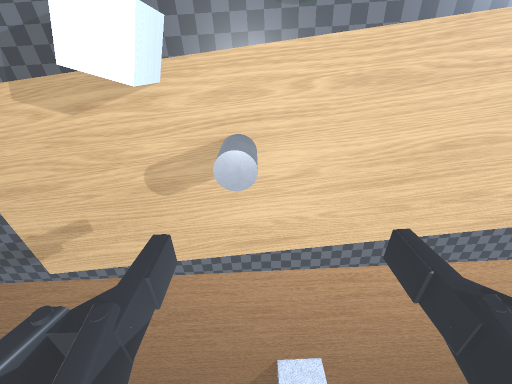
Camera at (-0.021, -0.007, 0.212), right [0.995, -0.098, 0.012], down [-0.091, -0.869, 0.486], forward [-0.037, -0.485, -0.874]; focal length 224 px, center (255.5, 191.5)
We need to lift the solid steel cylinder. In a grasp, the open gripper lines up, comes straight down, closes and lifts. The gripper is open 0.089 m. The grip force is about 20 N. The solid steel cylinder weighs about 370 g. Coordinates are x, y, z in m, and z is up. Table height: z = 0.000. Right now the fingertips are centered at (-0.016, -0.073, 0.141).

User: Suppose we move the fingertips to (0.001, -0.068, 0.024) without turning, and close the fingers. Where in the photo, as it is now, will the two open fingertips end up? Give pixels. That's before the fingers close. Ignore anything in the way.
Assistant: (234, 146) and (337, 143)

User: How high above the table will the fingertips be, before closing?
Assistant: 0.024 m

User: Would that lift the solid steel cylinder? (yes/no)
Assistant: no
